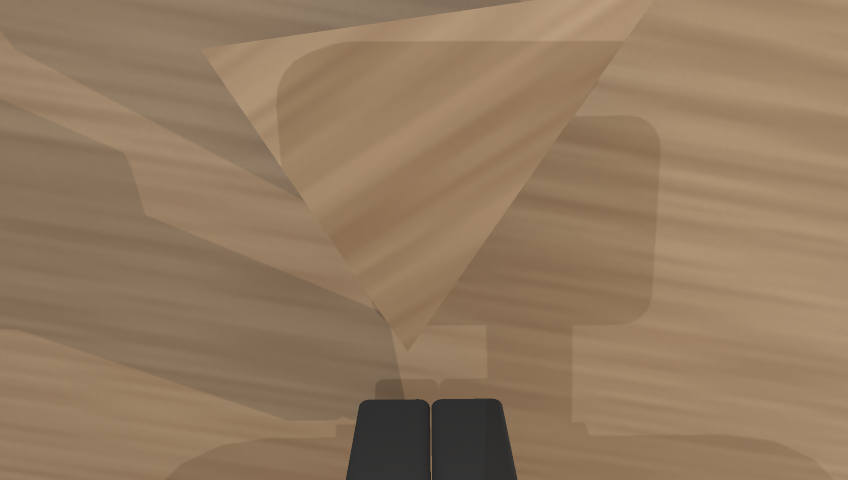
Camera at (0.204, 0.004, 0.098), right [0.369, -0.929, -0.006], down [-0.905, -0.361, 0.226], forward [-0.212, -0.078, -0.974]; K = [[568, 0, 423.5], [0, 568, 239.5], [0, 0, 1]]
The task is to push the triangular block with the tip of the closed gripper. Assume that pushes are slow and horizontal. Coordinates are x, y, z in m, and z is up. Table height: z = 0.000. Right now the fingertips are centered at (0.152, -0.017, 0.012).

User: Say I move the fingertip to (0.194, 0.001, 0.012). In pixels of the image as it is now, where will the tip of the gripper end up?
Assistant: (424, 176)

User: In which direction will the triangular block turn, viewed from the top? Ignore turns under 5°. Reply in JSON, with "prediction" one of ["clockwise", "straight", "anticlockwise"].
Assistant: {"prediction": "clockwise"}
